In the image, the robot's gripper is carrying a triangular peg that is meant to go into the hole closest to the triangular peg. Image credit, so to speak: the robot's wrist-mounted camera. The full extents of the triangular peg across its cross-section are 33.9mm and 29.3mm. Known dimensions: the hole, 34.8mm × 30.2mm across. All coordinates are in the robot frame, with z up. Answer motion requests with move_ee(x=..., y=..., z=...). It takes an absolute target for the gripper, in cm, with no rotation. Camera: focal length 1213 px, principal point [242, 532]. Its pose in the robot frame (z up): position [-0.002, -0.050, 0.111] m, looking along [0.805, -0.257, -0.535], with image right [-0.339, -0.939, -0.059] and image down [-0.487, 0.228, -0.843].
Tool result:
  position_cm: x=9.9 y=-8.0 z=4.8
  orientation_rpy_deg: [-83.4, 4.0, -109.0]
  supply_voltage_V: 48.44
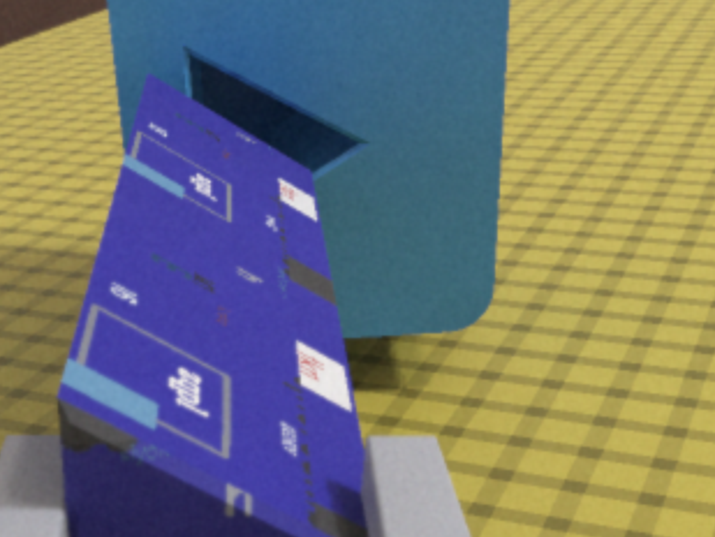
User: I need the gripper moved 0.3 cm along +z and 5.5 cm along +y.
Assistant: move_ee(x=9.9, y=-2.5, z=5.1)
